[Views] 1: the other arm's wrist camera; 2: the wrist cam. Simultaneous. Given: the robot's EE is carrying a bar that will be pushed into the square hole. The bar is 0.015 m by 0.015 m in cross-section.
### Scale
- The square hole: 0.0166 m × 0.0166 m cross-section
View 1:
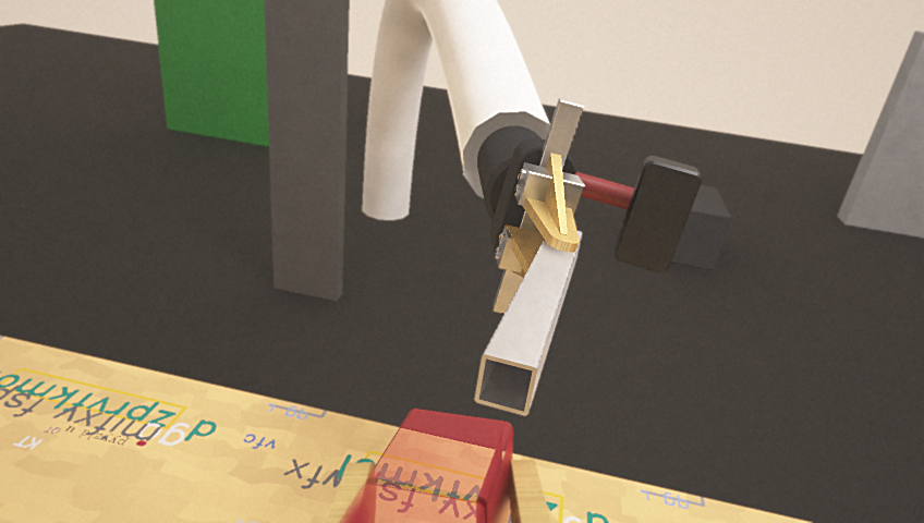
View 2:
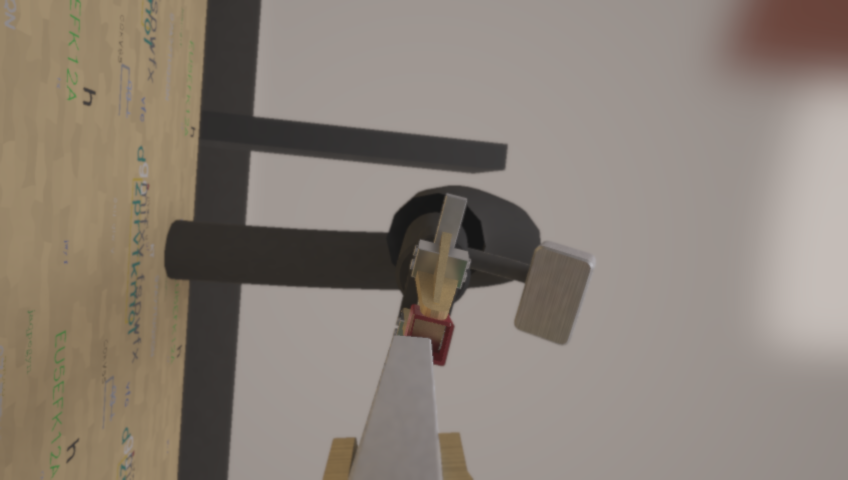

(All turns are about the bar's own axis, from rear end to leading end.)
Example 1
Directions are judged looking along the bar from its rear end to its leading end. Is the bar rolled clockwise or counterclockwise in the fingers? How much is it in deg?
Clockwise, 7°

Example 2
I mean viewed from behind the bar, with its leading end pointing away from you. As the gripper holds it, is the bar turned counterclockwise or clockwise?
Clockwise

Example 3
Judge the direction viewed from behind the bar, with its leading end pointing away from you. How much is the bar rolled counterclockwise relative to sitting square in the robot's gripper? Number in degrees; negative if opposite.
-7

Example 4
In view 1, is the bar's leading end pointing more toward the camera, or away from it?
Toward
